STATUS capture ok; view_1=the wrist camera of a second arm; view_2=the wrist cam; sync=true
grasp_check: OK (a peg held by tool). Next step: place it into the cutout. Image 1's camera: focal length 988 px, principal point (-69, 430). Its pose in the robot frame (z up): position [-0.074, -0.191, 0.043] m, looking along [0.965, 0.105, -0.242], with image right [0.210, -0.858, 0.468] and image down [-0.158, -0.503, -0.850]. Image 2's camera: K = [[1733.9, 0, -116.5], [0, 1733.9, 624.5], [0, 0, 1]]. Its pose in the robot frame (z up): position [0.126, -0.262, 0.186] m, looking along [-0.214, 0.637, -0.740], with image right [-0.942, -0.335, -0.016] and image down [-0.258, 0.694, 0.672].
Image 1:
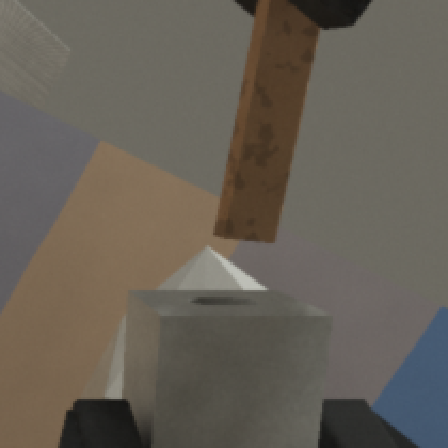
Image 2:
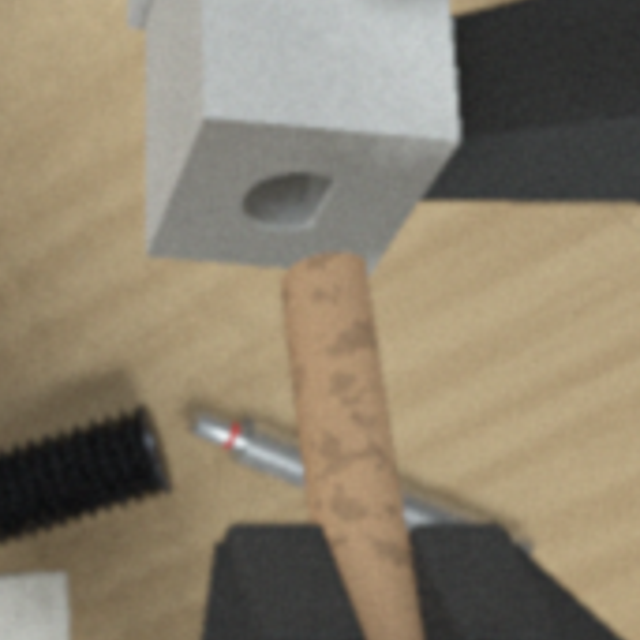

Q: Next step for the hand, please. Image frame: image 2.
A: Swing the peg's rear end 4 degrees left and 4 degrees away from the camera, pivoting on its tip. Twist it 2 degrees counterclockwise, as seen from its rear end. Shift the peg 2.6 mm left and 0.7 mm away from the camera. Then push it straight in.
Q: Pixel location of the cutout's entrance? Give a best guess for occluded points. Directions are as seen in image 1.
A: (222, 301)
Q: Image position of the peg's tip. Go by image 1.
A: (244, 238)
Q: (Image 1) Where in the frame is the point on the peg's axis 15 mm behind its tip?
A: (267, 120)
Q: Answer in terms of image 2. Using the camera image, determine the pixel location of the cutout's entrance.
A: (292, 202)
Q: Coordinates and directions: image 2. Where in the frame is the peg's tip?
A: (326, 280)
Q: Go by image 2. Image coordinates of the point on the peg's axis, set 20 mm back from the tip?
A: (354, 479)
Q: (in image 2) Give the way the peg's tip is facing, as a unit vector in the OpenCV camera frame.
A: [-0.01, -0.90, 0.43]
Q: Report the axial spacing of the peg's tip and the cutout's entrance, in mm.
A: 8.7 mm
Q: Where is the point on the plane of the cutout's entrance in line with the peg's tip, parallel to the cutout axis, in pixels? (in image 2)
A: (322, 194)
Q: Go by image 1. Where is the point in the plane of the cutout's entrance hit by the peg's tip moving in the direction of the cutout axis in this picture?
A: (238, 304)
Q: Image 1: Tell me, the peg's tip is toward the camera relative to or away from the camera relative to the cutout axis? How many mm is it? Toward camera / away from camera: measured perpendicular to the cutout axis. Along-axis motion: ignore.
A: Toward, 1.7 mm
